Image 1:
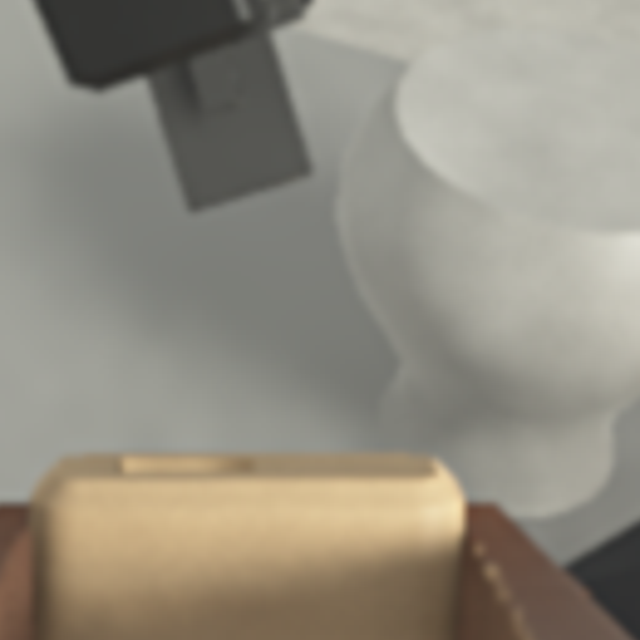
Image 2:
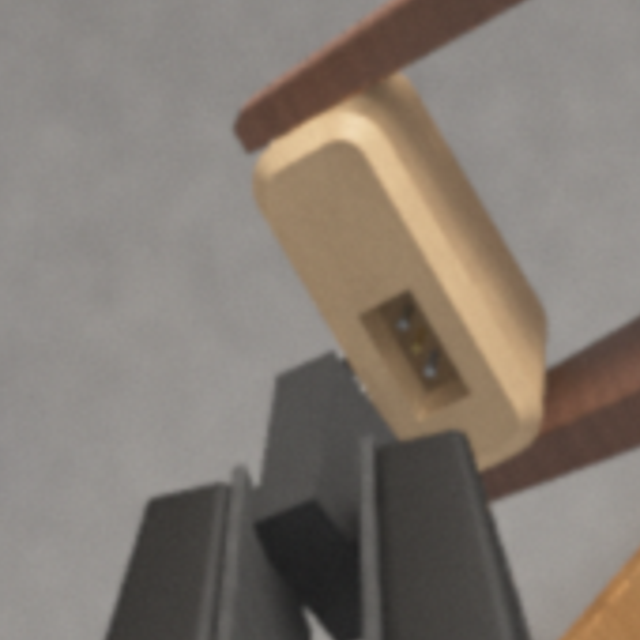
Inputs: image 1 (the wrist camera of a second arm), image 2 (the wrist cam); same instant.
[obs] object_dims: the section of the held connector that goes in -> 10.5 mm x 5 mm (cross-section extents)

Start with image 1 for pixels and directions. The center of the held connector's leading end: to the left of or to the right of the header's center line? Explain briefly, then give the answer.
Leading end at [252, 194], header at [187, 465]
Gap along the axis ≈ 22.4 mm
Pushed straight in, it lands at [252, 465]
Its miss has a component of 64.8 px to the right
Scale that way ≈ 11.98 px/mm
Offset = 64.8 / 11.98 = 5.4 mm
=> right
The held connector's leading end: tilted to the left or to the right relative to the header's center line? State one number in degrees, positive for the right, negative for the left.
17
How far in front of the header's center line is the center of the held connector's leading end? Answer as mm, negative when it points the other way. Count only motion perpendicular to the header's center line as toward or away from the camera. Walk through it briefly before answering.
Image 1: leading end at [252, 194], header at [187, 465]
Image 2: leading end at [342, 409], header at [414, 354]
Let g be the gap along the axis, d the offset away from image 1's camera, and s the offset to the right in image 1
s ≈ 5.4 mm
In image 1 it looks 21.8 mm out along the axis: 0.98 g + 0.21 d = 21.8
In image 2 it looks -3.9 mm across the axis (right is positive): -0.67 d - 0.74 s = -3.9
Solving: g = 22.3 mm, d = -0.1 mm
=> 0.1
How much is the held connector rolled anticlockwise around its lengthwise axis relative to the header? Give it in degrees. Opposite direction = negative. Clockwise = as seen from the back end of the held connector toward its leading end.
-2
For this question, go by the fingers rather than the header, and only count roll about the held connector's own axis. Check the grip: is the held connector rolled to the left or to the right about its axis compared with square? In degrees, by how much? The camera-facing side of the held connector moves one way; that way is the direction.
15 deg right
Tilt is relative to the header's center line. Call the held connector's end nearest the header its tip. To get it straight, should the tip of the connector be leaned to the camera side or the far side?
Lean it 4° to the far side.
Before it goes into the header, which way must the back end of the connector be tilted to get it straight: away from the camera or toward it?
The back end must be tilted 4° toward the camera.
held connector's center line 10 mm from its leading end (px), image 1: [215, 73]
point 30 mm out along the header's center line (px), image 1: [185, 98]
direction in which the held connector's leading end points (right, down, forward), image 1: [0.30, 0.94, 0.16]
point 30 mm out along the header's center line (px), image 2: [361, 525]
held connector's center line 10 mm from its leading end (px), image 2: [333, 512]
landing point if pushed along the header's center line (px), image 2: [385, 303]
